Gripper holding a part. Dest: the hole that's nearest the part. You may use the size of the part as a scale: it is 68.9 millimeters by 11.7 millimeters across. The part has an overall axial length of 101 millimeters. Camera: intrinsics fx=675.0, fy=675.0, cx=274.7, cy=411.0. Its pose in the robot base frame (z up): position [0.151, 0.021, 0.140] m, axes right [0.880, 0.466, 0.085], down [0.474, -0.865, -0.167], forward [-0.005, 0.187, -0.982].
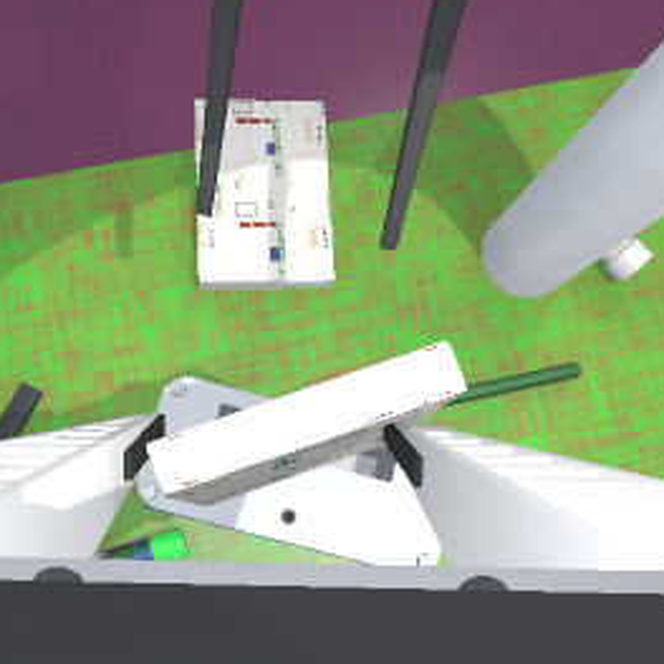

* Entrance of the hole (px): (306, 443)
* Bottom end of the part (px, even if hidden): (292, 459)
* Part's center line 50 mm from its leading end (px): (298, 443)
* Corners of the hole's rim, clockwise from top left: (221, 403), (398, 449), (391, 483), (212, 436)
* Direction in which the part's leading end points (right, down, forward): [0.00, 0.16, 0.99]
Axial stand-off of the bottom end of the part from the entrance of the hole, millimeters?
Can't tell exactly from nearly end-on: about 0 to 23 mm. A look from the side would settle it.
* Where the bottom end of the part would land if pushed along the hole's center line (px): (289, 462)
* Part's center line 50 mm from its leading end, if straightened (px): (312, 442)
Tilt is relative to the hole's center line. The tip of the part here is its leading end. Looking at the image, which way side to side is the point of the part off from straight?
Right
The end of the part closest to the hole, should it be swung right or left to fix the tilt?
It should be swung left.
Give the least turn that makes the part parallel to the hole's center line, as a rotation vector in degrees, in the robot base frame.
[-2, 4, 0]
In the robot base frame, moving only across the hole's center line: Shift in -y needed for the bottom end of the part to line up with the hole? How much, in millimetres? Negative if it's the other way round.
-10
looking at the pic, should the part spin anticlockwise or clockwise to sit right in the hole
clockwise
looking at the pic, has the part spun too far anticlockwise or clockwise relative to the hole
anticlockwise
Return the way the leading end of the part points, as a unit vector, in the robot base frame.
[0.07, 0.04, -1.00]
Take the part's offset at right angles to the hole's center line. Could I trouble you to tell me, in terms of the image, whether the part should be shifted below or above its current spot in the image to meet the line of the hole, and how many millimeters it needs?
Above, 7 mm
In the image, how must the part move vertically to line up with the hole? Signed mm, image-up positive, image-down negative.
+7 mm
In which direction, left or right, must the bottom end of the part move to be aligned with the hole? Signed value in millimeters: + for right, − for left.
6
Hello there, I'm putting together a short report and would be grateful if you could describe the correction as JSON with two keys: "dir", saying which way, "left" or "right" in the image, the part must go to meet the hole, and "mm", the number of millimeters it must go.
{"dir": "right", "mm": 6}
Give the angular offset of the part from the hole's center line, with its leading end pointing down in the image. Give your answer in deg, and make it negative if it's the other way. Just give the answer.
-0.4
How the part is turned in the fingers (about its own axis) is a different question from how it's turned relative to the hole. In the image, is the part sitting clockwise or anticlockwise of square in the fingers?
anticlockwise
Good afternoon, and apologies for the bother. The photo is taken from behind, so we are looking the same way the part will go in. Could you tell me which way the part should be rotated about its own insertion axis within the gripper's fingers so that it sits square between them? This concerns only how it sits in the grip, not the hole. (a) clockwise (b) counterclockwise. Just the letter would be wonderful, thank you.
a
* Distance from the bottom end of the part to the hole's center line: 10 mm
